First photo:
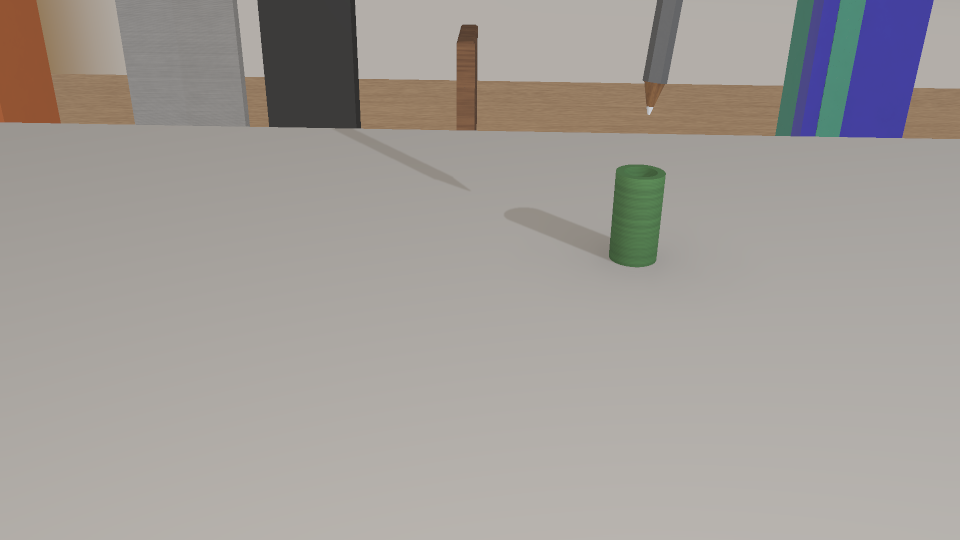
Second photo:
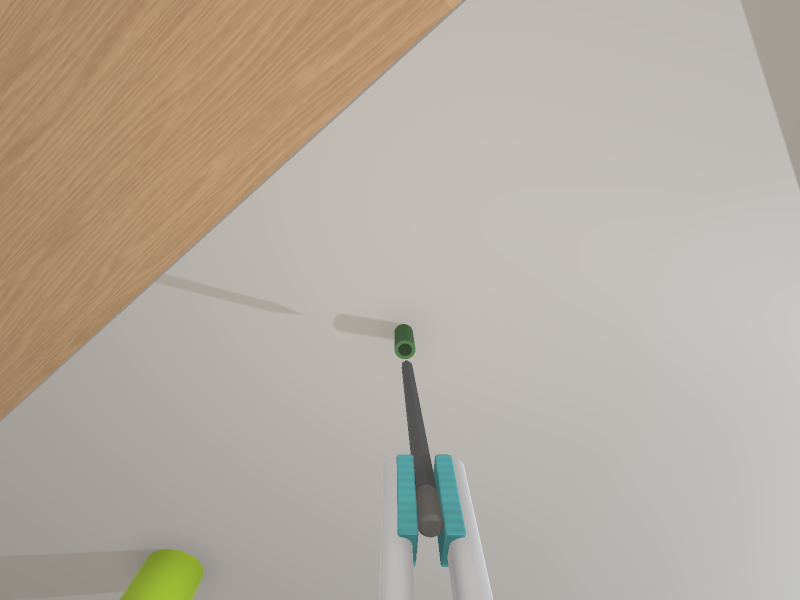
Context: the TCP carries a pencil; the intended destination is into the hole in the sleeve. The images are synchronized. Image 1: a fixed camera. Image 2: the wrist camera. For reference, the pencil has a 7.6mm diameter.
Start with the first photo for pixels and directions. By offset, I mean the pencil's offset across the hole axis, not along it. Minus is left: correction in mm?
-0.7 mm
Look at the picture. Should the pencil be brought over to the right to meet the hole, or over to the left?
left
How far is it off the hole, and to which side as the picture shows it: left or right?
0.7 mm to the right
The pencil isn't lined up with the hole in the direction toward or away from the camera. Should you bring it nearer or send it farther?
Nearer
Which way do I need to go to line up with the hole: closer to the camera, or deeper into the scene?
Closer to the camera.
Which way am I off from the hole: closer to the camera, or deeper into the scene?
Deeper into the scene.
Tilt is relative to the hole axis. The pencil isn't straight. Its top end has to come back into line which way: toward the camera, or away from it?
toward
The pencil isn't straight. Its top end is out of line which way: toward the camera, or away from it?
away
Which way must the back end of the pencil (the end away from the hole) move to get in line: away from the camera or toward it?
Toward it
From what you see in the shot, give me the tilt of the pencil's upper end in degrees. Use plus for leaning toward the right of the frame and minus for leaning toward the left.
5°
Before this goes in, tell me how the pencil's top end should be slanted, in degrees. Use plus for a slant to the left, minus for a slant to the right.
+5°
